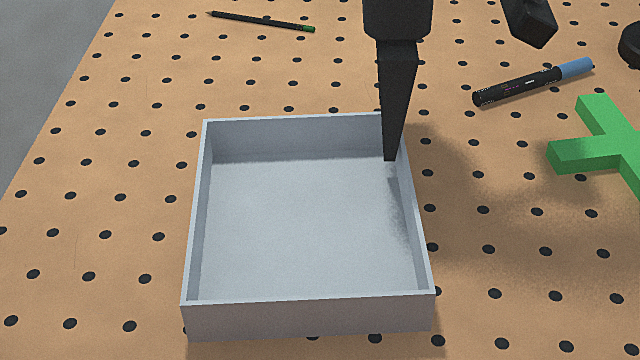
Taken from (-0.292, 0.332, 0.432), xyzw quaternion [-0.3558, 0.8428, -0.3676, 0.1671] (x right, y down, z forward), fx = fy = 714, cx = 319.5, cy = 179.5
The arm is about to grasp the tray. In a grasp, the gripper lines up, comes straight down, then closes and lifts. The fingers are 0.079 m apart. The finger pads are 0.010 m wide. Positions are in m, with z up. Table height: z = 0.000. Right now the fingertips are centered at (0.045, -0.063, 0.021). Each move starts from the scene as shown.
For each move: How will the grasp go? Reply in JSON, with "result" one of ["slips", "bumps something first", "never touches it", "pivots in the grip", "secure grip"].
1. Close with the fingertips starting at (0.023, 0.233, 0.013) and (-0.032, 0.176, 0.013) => {"result": "bumps something first"}
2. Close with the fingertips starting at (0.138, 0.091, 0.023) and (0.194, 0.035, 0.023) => {"result": "never touches it"}
